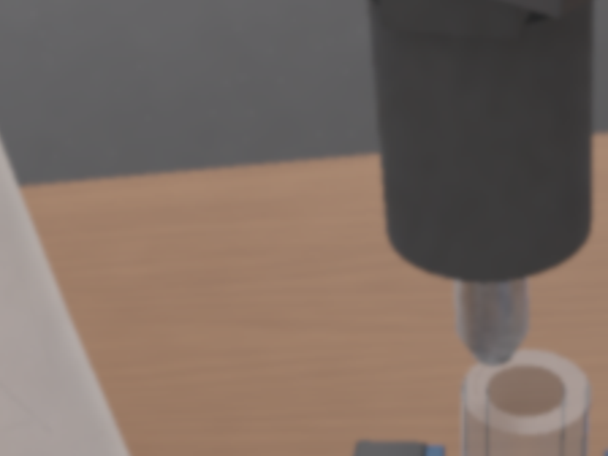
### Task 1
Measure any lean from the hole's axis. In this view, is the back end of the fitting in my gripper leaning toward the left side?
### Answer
Yes
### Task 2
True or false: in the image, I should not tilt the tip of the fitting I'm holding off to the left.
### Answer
False
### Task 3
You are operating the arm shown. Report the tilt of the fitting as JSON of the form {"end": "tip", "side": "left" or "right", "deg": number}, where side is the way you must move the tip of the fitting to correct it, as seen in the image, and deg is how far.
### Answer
{"end": "tip", "side": "left", "deg": 2}
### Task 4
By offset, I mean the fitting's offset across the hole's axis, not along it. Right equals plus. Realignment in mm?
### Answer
2.3 mm
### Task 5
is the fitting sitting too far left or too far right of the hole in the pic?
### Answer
too far left
